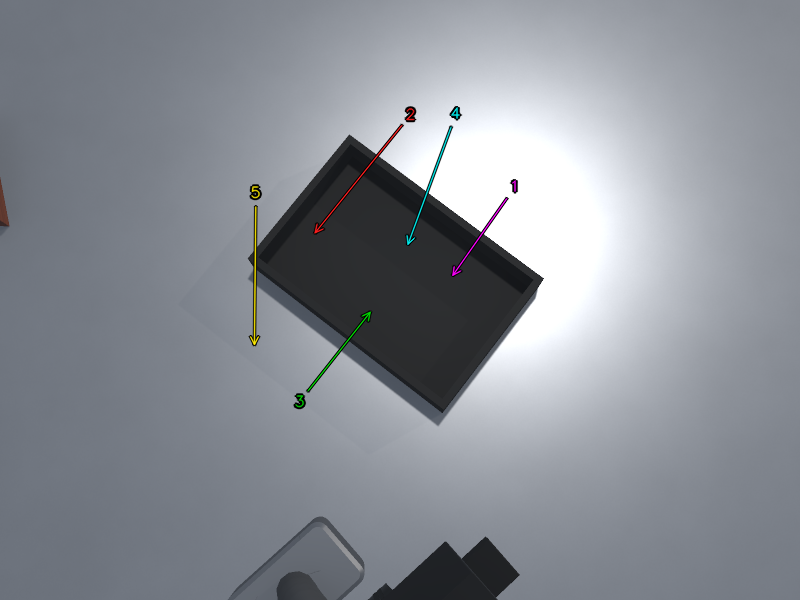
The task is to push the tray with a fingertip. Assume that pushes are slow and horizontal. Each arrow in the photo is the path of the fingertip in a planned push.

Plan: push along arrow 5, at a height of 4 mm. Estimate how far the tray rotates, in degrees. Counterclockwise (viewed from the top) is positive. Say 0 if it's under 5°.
24
